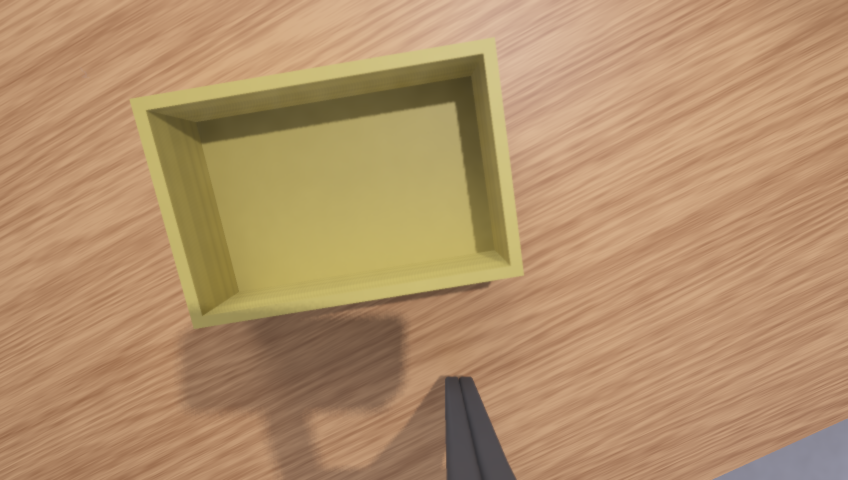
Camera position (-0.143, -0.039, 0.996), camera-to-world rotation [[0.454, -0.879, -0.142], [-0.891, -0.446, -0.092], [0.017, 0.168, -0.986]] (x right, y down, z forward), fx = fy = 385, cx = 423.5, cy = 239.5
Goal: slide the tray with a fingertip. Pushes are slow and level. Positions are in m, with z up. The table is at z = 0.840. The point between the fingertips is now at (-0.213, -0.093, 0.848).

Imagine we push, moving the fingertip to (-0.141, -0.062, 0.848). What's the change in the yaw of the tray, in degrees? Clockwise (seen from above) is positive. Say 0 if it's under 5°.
-24

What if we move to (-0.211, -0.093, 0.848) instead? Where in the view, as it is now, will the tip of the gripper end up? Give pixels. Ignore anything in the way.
(460, 381)

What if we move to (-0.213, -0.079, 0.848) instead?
(427, 371)

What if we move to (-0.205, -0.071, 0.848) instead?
(417, 347)

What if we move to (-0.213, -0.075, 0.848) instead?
(419, 367)
